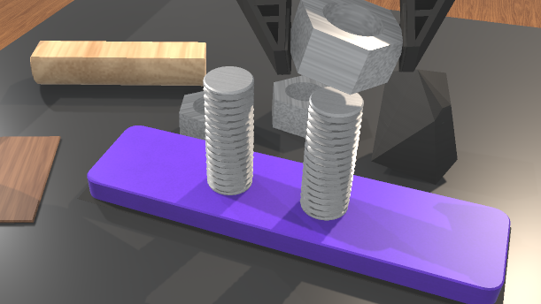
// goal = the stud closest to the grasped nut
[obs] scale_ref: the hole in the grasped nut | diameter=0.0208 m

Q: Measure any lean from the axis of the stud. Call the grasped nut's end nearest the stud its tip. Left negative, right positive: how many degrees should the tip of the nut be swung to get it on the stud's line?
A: 14°

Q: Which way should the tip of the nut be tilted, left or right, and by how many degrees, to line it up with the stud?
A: Right, 14 degrees

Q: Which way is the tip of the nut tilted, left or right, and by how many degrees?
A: Left, 14 degrees

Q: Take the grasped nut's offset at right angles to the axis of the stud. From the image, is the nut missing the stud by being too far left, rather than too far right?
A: Yes

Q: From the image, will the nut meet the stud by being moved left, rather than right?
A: No

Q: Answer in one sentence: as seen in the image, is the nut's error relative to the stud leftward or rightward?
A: Its error is leftward.
